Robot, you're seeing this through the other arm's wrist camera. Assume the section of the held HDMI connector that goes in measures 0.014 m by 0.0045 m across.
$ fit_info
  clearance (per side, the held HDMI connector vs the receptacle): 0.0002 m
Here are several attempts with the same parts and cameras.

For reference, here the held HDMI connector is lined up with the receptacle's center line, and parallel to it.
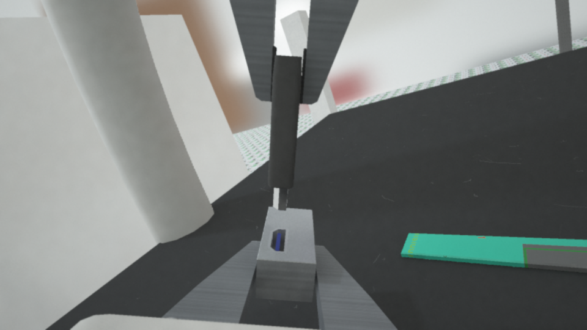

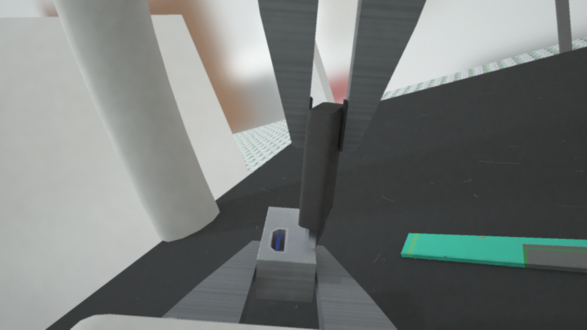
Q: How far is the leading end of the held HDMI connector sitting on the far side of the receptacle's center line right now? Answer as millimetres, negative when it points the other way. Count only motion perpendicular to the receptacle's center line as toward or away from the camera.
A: 1.1
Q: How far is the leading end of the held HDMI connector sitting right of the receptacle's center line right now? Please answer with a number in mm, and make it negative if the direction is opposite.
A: 13.1
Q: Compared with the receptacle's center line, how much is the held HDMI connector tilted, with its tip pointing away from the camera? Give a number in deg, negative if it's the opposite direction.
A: 3
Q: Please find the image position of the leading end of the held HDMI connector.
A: (314, 236)
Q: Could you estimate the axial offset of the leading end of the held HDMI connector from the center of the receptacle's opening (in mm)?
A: 1.8

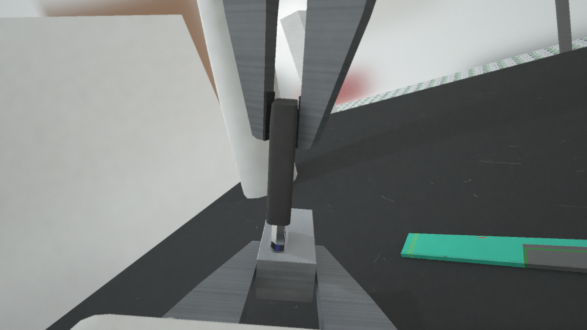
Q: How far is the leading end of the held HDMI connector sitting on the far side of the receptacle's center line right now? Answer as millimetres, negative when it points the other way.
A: 0.1
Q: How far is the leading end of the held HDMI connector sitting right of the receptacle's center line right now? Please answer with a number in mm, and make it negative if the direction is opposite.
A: 0.0
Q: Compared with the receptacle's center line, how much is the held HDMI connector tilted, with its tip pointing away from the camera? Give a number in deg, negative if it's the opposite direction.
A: 0
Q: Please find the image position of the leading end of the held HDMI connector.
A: (278, 234)
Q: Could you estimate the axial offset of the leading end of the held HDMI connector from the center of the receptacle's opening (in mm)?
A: 2.2

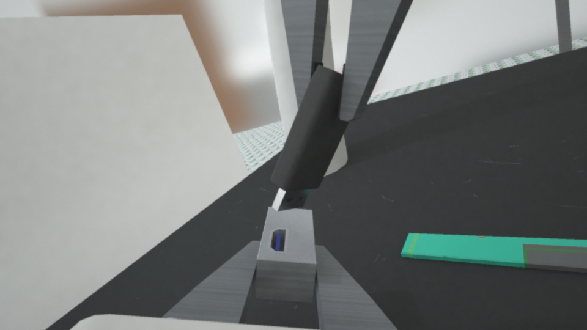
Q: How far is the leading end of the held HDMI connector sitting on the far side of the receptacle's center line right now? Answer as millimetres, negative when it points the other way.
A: 0.3
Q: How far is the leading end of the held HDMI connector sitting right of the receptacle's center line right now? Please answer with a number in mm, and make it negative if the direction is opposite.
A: 2.1
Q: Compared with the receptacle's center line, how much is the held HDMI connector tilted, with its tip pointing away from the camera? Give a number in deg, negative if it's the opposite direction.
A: 0
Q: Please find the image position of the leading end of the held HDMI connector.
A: (286, 206)
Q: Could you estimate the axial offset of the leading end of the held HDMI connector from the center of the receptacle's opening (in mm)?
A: 13.6

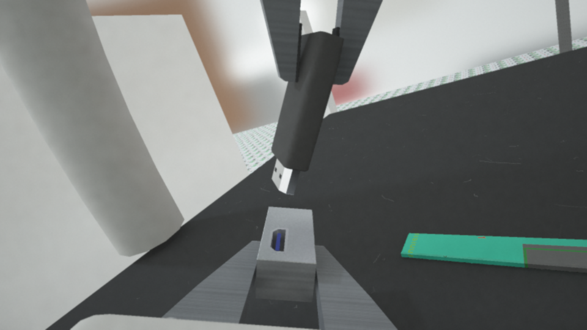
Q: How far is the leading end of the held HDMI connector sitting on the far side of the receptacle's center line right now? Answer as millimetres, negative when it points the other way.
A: -2.4
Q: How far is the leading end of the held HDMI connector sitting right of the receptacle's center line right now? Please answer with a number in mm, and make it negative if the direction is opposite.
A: -0.1
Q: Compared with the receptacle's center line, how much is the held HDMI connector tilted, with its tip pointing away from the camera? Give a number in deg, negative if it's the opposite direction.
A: -3
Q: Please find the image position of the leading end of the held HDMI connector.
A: (281, 185)
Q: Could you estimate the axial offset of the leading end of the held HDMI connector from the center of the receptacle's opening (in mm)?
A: 22.5

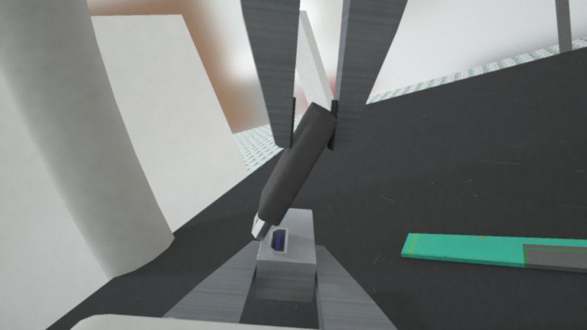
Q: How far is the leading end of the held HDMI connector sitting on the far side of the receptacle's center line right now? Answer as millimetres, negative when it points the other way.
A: 0.5
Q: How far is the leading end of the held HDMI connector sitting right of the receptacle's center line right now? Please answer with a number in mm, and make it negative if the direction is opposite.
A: -7.5
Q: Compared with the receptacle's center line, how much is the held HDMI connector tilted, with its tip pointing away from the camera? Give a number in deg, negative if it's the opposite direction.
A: 4
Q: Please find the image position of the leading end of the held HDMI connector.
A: (258, 227)
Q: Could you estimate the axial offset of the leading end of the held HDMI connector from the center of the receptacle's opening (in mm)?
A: 4.4

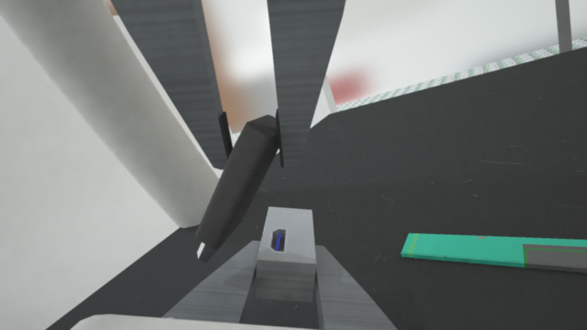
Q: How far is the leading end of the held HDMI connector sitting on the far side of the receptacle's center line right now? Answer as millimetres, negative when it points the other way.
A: -5.9
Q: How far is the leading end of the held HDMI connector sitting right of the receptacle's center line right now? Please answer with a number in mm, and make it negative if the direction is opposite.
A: -23.5
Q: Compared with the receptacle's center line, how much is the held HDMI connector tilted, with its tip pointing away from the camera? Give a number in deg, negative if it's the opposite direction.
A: 9
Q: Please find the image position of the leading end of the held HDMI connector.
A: (210, 248)
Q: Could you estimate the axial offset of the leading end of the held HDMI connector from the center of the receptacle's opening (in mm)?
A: 1.0

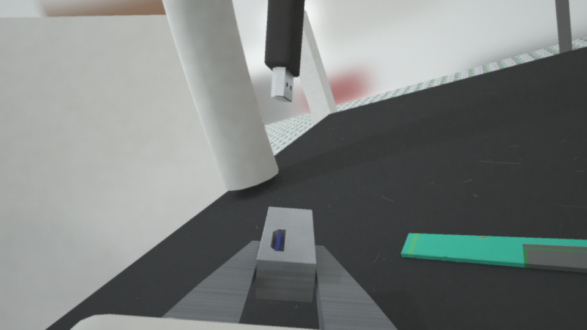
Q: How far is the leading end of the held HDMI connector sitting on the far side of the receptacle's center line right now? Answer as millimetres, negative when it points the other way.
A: 4.5
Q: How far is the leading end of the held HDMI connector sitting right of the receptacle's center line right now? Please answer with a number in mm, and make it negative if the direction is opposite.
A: -1.8
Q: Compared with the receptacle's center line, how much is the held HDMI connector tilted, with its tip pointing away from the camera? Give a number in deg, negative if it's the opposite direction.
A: -13
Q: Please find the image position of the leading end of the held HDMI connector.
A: (281, 99)
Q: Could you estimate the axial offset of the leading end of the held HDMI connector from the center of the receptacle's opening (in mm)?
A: 50.2
